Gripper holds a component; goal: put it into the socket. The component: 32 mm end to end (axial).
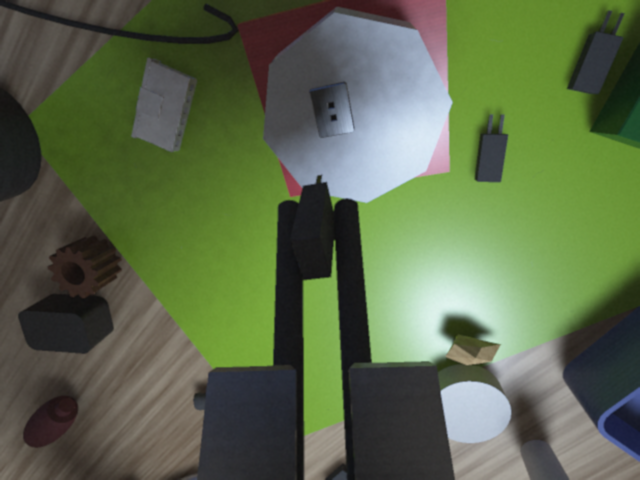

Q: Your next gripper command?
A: It's lined up and straight, so push it straight in.
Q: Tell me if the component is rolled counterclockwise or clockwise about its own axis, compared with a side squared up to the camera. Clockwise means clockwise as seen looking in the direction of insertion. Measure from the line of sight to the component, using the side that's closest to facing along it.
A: Counterclockwise
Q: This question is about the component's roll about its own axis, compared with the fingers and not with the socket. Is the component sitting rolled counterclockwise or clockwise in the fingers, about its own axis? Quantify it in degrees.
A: 11° counterclockwise
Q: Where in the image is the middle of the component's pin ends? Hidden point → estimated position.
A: [322, 185]
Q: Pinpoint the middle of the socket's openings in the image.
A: [332, 111]
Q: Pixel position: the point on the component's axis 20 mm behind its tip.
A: [316, 227]
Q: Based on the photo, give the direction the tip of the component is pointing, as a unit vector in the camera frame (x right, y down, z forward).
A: [0.08, -0.60, 0.80]
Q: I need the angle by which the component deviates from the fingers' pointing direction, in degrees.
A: 26
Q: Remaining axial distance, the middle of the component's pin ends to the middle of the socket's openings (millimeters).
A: 63.1 mm
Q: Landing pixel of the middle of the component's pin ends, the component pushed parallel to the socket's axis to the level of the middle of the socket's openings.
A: [333, 111]
